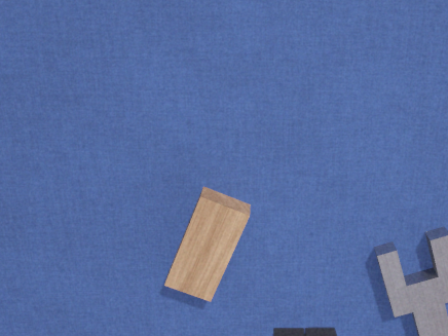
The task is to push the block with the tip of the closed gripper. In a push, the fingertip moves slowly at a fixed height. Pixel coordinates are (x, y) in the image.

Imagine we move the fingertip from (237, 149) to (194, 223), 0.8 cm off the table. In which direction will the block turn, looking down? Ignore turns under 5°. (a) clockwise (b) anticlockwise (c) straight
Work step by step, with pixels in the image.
In the image, it goes mostly down.
The center of mass is at (207, 245).
The push's line passes left of the center of mass.
Pushing down, left of the center of mass, turns it counterclockwise.
Answer: b
